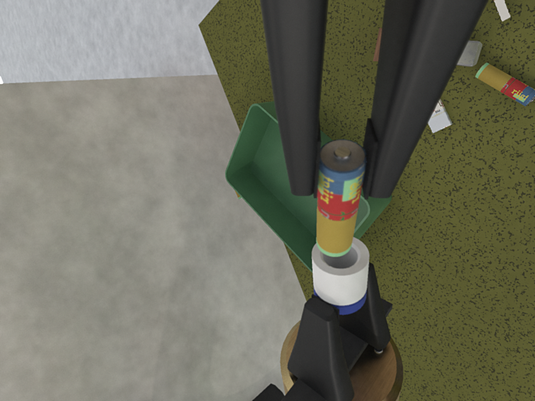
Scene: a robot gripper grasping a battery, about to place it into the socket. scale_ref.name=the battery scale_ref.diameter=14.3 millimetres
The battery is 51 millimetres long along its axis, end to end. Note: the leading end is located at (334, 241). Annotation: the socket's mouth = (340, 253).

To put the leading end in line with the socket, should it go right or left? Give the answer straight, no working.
right
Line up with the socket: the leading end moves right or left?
right
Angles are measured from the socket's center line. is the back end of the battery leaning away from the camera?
no
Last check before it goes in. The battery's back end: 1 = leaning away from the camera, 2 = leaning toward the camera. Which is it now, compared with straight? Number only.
2
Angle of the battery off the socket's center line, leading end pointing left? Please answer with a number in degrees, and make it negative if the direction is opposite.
3
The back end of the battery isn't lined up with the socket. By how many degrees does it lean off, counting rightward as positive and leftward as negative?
+3°
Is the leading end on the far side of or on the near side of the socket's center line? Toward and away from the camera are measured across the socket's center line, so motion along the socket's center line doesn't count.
near side
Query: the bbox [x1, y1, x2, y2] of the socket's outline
[322, 241, 357, 266]
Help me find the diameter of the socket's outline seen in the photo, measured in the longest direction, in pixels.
35 px
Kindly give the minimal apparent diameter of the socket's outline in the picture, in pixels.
25 px
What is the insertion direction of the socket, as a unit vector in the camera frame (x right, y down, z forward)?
[0.12, 0.79, 0.60]
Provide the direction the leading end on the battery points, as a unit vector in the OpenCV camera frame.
[0.10, 0.61, 0.79]
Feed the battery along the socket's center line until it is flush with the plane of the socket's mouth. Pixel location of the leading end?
(334, 266)
